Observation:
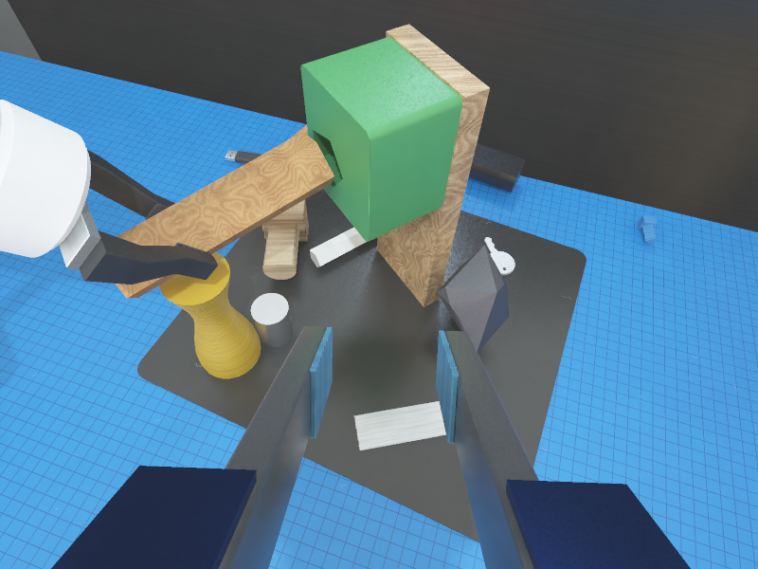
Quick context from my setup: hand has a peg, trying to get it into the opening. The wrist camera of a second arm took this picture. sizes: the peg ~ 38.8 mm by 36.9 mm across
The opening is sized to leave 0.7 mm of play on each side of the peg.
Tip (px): [319, 158]
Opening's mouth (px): [326, 159]
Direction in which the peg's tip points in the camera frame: [0.83, -0.53, 0.17]
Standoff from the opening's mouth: 3.7 mm
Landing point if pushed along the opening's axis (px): [324, 156]
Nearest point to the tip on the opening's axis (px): [321, 161]

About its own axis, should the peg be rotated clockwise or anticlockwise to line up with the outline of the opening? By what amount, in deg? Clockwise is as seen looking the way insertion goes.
2° clockwise

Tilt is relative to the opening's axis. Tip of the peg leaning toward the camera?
Yes

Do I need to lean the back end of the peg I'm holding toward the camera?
Yes.
